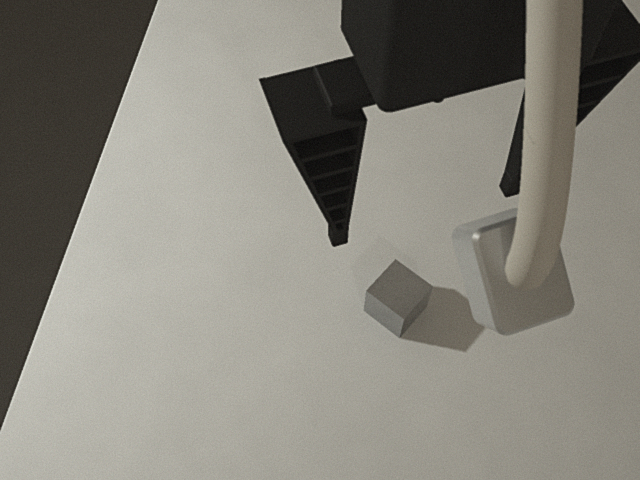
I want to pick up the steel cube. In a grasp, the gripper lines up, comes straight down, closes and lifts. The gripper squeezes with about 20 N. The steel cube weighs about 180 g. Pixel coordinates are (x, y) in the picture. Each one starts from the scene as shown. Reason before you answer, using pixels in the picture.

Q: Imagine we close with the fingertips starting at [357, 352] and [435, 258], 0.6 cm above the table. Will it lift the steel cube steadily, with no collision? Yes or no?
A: Way in: clear.
The fingers overlap it by 2.2 cm from their tips.
Width at the pads: 2.7 cm
Once gripped, the pads press on it head-on.
Weight: about 180 g
Center of mass: [397, 298], 0.1 cm horizontally from the middle of where it's gripped
The pads can hold that.
Answer: Yes

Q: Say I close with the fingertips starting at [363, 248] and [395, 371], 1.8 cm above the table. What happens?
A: Way in: clear.
The fingers overlap it by 1.0 cm from their tips.
They only catch its edge, so the first finger pushes it aside.
Answer: A finger catches its edge, and pushes it aside.

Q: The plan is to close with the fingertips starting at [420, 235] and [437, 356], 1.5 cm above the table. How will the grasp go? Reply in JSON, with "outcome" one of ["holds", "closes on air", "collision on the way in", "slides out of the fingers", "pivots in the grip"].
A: Way in: clear.
The fingers overlap it by 1.3 cm from their tips.
They meet a corner or a slope.
That's too steep for friction to hold.
Answer: {"outcome": "slides out of the fingers"}
